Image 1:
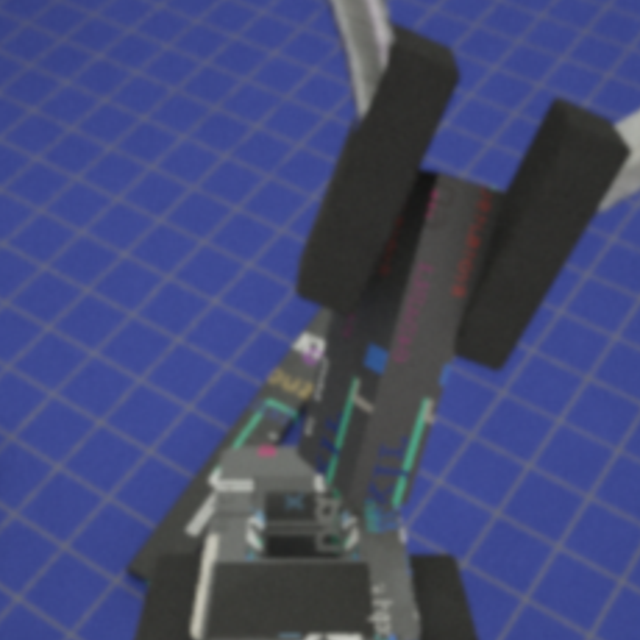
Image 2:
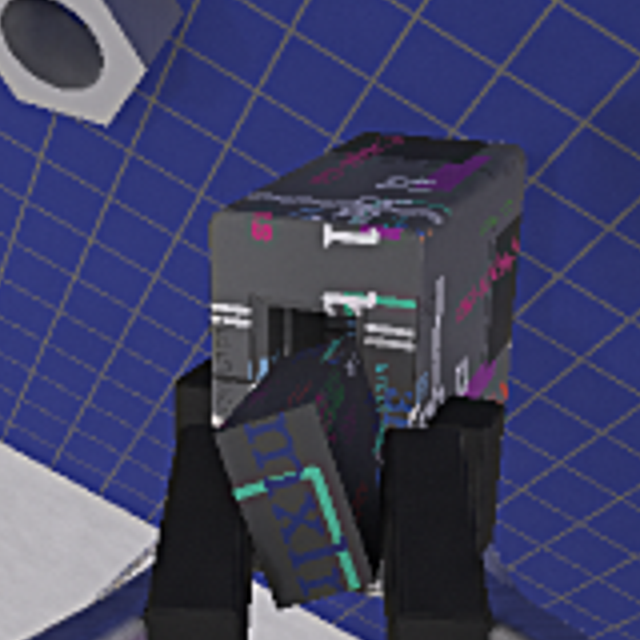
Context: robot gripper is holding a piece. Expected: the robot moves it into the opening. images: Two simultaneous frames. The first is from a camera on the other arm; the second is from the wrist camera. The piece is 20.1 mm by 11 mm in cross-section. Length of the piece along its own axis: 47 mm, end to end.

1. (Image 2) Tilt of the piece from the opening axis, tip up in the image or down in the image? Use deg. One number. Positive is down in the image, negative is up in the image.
11
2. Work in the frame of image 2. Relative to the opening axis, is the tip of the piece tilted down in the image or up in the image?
down
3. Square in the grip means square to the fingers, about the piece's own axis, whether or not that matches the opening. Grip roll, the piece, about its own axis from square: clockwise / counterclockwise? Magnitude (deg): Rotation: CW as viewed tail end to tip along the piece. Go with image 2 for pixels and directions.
counterclockwise, 19°
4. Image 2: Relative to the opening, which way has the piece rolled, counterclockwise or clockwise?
counterclockwise
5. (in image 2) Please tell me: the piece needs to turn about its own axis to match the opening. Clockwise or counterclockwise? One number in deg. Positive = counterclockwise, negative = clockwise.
-22
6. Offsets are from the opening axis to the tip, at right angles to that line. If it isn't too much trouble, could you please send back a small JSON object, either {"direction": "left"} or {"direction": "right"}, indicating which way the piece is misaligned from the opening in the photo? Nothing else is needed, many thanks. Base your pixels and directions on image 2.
{"direction": "right"}
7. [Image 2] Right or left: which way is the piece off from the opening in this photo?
It's off to the right.
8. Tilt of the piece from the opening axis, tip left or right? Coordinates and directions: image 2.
left
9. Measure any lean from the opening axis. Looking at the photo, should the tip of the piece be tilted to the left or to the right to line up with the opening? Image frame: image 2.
To the right.
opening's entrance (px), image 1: (302, 514)
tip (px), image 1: (349, 478)
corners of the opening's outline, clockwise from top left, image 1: (264, 481), (341, 481), (345, 552), (259, 552)
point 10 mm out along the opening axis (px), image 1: (302, 461)
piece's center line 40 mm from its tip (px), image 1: (421, 224)
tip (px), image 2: (338, 415)
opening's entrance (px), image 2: (306, 389)
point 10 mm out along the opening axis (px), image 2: (279, 414)
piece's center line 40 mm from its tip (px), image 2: (303, 491)
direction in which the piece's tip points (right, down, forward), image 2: [0.14, -0.22, 0.96]
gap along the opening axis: 6.8 mm
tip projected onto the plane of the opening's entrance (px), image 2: (355, 397)
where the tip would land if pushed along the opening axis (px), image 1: (348, 514)
